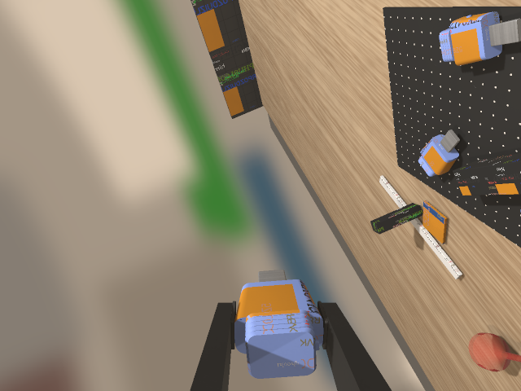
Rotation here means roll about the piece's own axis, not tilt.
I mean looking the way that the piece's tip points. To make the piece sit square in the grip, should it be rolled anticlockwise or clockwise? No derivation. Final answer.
Clockwise
